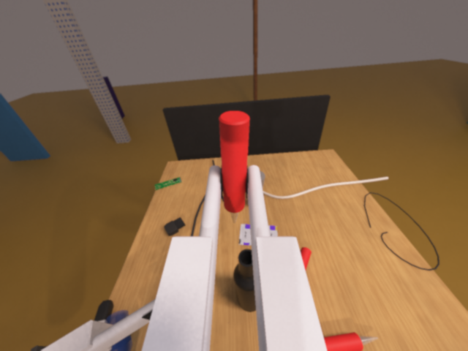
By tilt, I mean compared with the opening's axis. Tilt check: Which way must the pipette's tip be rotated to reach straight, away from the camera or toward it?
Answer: The tip must be rotated 2° toward the camera.
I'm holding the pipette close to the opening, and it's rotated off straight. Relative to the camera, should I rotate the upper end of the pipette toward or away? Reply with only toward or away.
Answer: away
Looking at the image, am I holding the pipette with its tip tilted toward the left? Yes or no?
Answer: Yes
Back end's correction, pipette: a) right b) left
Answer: b
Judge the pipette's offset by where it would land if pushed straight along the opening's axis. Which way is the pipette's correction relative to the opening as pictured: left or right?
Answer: Right
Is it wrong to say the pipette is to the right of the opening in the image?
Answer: Yes
